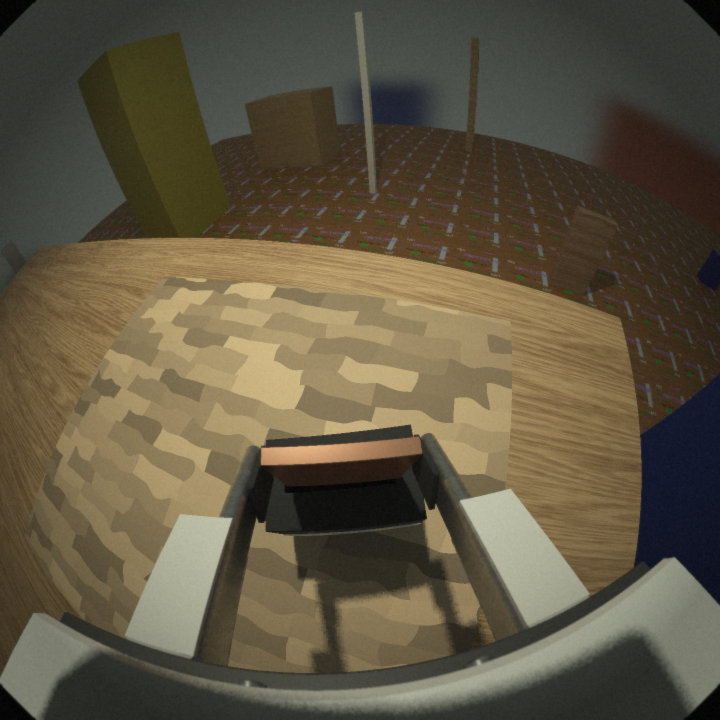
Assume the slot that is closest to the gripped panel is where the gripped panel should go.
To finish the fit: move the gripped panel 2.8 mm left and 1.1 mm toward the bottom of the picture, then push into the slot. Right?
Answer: No. Swing the gripped panel's rear end 6.6° left and 2.3° toward the top of the picture, pivoting on its leading end. Then make that move, and push it straight in.

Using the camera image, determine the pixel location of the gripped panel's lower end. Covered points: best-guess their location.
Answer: (343,477)

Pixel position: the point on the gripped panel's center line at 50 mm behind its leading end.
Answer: (341,453)

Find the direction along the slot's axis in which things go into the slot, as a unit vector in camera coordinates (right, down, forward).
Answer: [0.08, 0.56, 0.82]

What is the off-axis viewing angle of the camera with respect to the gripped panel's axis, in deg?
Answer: 9.8°

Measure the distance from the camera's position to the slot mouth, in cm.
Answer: 16.2 cm

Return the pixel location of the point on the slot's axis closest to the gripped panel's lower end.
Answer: (337,479)

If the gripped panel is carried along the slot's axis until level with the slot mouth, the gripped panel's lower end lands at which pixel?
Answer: (344,479)
